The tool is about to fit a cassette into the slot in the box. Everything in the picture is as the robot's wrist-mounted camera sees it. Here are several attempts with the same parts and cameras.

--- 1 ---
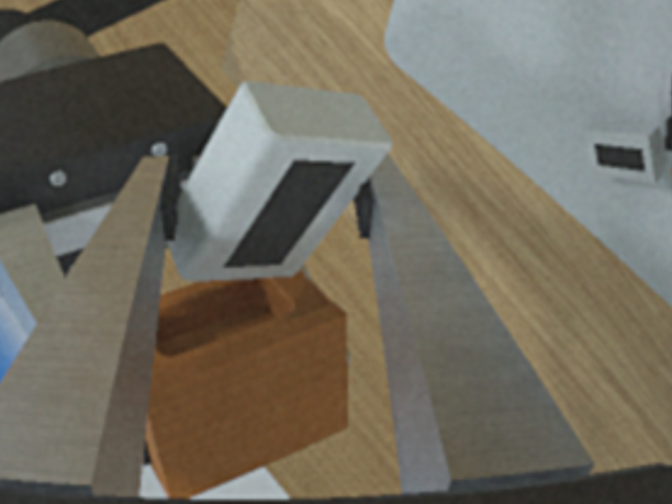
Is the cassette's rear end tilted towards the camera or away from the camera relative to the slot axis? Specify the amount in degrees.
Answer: 18° towards
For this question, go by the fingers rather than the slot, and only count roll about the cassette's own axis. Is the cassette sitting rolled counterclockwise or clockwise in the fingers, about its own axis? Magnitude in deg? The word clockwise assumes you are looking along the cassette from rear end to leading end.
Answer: 24° counterclockwise
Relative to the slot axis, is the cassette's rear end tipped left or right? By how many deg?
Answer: 28° right
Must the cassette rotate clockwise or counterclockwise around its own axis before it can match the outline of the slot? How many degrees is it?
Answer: 1° counterclockwise

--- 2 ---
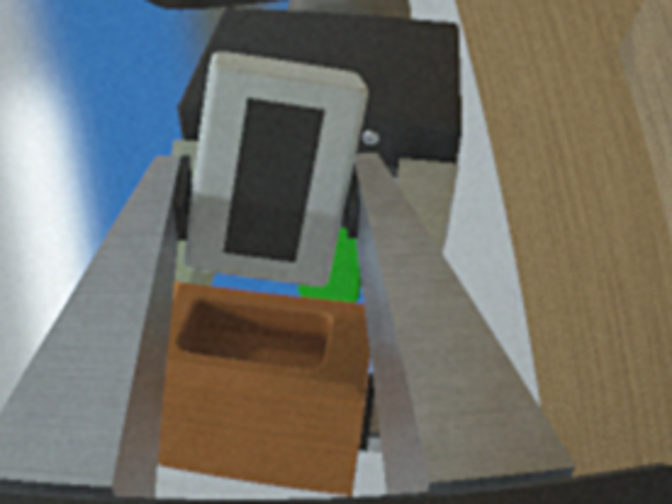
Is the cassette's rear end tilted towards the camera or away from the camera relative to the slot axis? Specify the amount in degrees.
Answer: 14° away
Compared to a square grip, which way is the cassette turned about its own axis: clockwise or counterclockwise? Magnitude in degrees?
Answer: 1° counterclockwise
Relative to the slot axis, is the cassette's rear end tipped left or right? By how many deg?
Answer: 11° right
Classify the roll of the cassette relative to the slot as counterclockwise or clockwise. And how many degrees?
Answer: 11° counterclockwise
